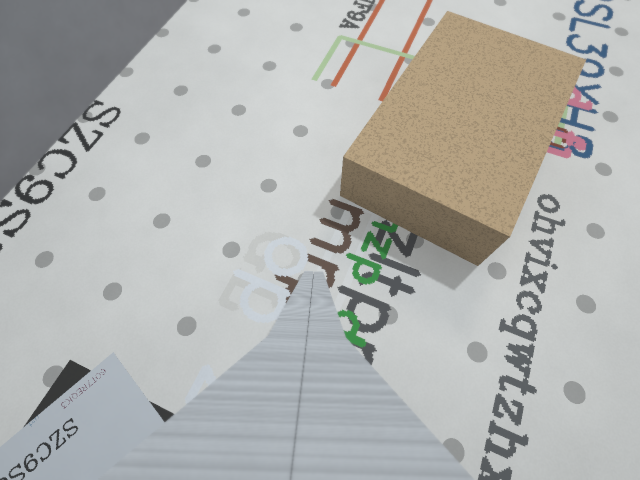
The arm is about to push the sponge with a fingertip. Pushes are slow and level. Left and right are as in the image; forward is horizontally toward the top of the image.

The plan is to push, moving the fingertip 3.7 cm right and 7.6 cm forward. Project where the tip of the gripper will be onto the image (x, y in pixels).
(389, 133)

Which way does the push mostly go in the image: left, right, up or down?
up

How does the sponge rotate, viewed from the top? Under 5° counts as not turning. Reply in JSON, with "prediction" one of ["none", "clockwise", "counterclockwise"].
{"prediction": "clockwise"}

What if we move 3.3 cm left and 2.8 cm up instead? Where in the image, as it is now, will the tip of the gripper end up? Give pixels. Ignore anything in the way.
(215, 252)

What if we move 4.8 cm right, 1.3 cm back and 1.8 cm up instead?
(449, 298)

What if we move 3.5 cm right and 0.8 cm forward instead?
(397, 260)
